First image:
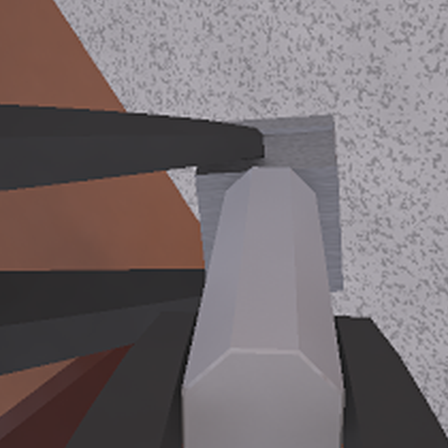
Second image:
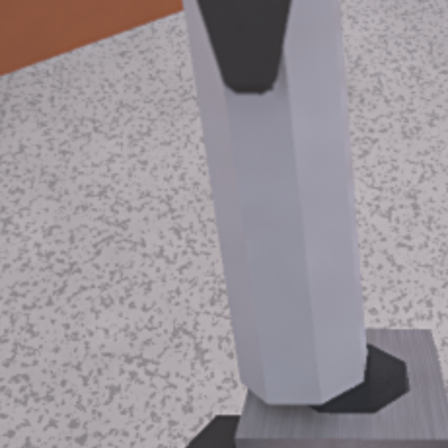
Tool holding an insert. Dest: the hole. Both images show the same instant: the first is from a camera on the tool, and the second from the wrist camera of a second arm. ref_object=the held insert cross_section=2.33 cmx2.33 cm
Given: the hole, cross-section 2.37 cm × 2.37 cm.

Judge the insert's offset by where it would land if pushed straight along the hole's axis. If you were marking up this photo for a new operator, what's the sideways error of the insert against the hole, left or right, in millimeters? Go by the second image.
Left, 8 mm
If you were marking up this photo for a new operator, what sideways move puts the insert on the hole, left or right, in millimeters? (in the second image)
Right, 8 mm
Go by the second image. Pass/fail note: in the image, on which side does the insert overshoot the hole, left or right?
Left
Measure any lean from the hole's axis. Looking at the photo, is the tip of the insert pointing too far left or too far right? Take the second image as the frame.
It's pointing too far right.
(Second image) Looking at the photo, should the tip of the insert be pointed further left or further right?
It should be pointed further left.
